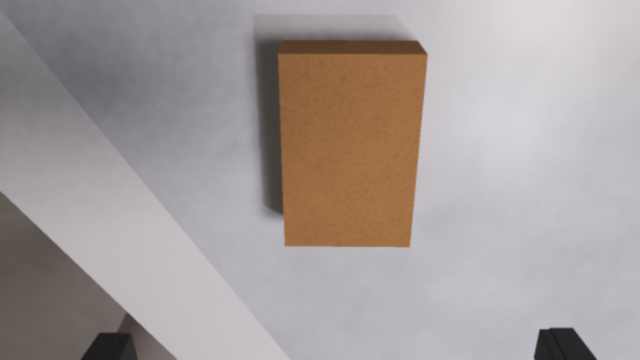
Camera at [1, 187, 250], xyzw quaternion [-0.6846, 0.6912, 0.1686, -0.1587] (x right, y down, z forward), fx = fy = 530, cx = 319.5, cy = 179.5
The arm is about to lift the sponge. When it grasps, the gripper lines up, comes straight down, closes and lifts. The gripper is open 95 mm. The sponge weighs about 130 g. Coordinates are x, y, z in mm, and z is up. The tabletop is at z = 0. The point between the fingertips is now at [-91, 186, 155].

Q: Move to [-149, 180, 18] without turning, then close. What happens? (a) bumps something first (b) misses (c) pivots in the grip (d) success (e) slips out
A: d

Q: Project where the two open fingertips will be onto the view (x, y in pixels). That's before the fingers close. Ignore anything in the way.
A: [251, 237] and [434, 235]

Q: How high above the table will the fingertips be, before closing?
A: 18 mm
